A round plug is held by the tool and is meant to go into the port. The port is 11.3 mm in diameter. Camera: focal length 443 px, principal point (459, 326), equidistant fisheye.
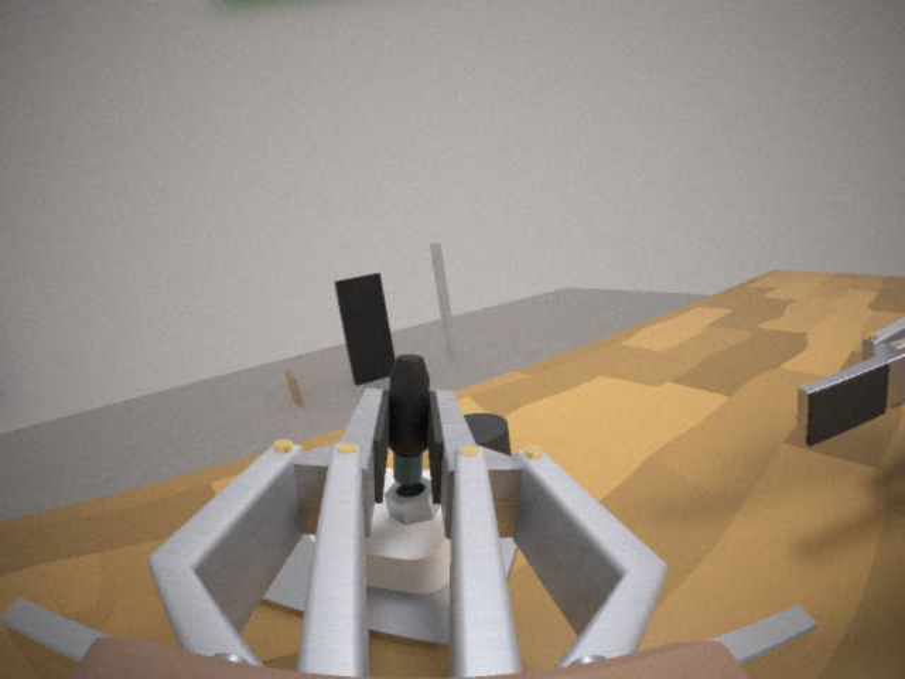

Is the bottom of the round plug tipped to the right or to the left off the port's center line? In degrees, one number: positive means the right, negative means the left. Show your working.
Bottom at (407, 480)
30 mm back along its center line: (408, 404)
If it were straight, that would be at (391, 405)
The difference has a component of 17.4 px to the right
At about 2.92 px/mm, that's 17.4 / 2.92 = 6.0 mm
Its top leans asin(6.0 / 30) = 12° that way, so its bottom points to the left
Answer: -12

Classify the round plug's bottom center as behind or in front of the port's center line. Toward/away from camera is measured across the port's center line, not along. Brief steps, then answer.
Bottom at (407, 480), port at (410, 489)
Gap along the axis ≈ 6.2 mm
Pushed straight in, it lands at (411, 494)
Its miss has a component of 5.2 px toward the viewer
Scale that way ≈ 1.37 px/mm
Offset = 5.2 / 1.37 = 3.8 mm
Answer: In front

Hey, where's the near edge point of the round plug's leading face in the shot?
(408, 485)

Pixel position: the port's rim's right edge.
(425, 486)

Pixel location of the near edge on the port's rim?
(412, 497)

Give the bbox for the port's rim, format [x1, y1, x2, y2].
[396, 481, 425, 497]

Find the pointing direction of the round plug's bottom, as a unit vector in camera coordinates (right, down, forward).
[-0.05, 0.98, 0.16]

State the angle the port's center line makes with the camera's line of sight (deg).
59

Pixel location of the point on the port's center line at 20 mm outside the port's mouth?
(400, 443)

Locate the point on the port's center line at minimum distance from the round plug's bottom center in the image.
(407, 475)
